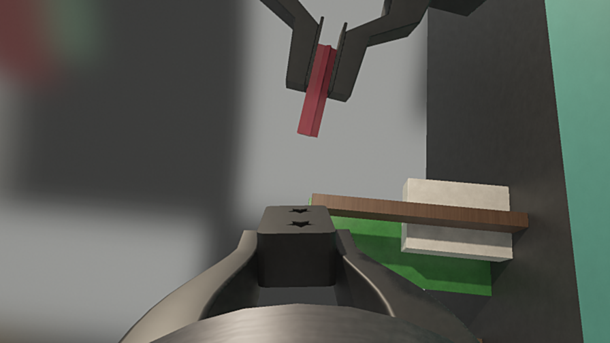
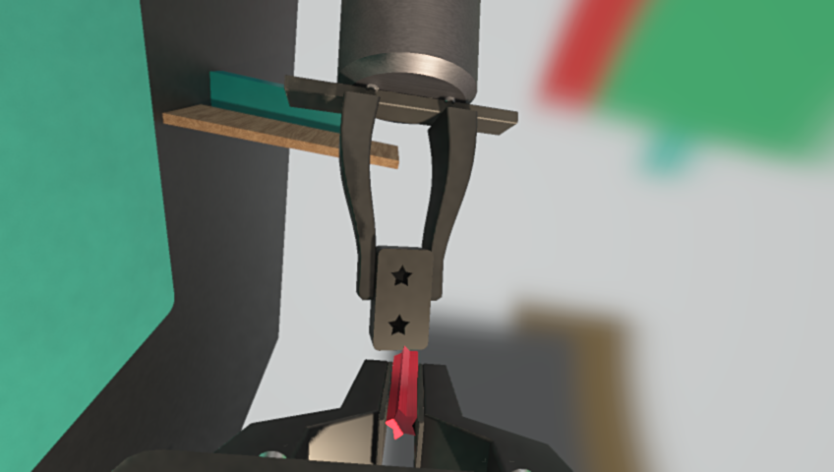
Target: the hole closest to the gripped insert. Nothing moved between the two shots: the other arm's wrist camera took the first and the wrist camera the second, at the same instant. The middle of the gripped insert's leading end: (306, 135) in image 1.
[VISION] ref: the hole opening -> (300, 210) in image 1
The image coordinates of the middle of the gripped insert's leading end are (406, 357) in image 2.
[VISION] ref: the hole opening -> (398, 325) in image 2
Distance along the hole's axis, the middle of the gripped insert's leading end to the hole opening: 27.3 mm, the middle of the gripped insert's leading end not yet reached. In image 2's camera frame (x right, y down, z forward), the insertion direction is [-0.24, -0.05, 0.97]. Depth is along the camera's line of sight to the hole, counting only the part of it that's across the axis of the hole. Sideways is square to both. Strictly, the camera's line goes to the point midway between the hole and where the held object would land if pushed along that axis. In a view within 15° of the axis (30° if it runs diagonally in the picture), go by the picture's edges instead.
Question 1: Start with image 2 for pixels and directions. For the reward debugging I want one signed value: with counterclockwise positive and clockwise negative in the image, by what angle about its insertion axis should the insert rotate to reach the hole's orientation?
-16°

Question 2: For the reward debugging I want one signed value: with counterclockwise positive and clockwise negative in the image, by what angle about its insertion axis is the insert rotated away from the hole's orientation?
16°

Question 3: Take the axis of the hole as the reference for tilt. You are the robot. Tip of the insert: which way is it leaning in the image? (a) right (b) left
a

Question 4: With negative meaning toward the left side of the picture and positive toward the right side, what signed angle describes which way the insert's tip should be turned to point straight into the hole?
-15°

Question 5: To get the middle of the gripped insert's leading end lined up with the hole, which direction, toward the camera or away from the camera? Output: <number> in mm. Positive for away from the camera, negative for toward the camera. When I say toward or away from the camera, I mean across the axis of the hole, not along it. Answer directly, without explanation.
-0.4
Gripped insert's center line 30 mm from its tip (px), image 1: (325, 54)
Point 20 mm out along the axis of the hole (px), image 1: (299, 155)
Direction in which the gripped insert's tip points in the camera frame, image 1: [-0.23, 0.97, 0.00]
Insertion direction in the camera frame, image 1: [0.01, 0.99, 0.11]
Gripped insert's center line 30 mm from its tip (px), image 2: (402, 417)
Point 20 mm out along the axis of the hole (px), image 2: (409, 343)
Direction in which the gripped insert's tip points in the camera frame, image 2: [0.00, -0.13, 0.99]
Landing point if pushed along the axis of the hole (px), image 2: (392, 330)
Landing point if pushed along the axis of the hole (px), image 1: (306, 209)
